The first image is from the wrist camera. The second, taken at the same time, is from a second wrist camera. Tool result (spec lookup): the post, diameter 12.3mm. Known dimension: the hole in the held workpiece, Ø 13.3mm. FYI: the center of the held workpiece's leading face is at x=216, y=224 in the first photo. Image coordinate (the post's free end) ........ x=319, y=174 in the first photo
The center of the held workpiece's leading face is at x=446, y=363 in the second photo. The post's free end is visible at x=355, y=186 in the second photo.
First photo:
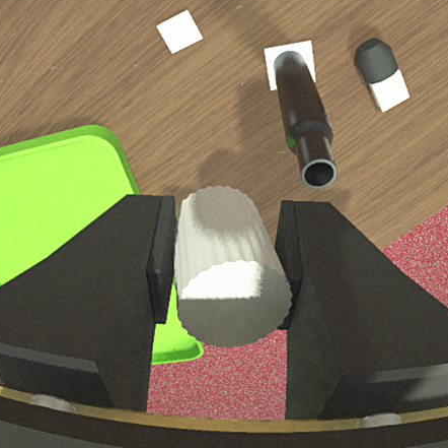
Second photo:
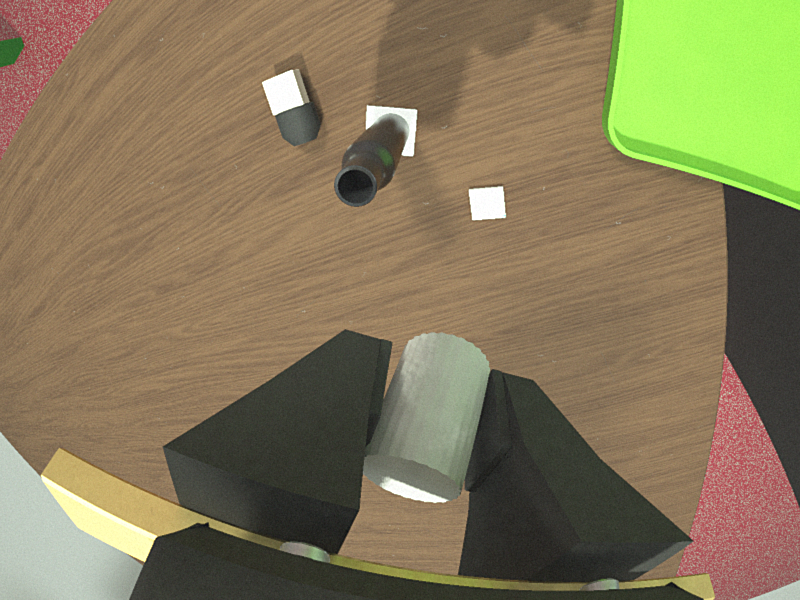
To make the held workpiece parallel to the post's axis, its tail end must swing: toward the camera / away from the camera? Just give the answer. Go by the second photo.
toward
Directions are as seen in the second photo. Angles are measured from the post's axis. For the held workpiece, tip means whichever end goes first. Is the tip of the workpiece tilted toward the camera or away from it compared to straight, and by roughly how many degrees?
Toward the camera, 13°
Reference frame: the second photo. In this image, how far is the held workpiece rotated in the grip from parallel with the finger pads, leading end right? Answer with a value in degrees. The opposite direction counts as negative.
+9
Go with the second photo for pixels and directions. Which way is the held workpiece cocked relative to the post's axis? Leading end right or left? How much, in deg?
right, 10°
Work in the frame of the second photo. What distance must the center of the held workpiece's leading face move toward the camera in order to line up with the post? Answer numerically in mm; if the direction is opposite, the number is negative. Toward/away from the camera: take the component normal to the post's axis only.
+19.2
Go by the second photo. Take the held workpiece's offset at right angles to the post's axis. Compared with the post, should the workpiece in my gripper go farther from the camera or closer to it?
It should go closer to the camera.
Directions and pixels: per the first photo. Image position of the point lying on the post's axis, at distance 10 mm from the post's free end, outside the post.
x=323, y=193
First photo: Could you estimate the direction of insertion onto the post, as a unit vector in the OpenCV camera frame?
[0.09, -0.53, 0.84]
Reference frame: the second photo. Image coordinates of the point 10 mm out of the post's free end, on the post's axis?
x=348, y=198
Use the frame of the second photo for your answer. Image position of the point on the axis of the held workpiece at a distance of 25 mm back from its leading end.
x=412, y=467
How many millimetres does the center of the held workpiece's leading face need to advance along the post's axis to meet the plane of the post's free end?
42.8 mm
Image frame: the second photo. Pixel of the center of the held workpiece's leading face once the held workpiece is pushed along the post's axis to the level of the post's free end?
x=445, y=268
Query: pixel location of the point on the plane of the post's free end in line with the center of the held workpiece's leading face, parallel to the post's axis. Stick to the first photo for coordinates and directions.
x=223, y=126
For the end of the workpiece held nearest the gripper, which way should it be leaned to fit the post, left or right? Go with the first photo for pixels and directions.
left
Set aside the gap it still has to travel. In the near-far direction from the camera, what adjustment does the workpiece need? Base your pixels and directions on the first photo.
Move it farther from the camera.
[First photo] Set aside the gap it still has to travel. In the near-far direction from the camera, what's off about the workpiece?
It's too near the camera.
